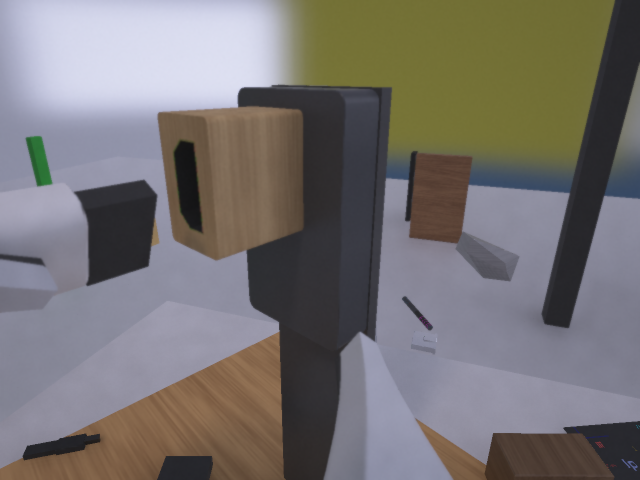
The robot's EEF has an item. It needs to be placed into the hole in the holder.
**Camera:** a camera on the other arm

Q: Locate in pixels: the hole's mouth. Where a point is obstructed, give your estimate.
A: (187, 186)
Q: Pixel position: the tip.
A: (143, 220)
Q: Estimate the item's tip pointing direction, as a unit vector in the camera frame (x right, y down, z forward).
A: [0.68, -0.26, 0.68]
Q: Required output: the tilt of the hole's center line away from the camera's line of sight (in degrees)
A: 61 degrees
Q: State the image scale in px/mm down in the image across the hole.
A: 3.9
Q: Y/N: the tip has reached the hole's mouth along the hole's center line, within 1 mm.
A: No
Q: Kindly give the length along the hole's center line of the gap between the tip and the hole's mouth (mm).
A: 13.0 mm
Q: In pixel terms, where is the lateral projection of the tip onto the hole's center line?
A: (139, 196)
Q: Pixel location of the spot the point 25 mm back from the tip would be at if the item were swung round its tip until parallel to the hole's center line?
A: (26, 248)
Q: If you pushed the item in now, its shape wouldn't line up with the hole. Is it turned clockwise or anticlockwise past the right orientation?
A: It's turned clockwise past it.
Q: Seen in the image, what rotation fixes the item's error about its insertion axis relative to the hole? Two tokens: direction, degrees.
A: anticlockwise 26
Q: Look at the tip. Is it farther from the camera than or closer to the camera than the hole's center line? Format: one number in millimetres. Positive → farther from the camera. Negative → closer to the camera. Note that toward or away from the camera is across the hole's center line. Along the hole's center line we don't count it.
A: 2.0
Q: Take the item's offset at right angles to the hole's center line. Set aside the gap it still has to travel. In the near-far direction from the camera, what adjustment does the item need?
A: Move it nearer the camera.
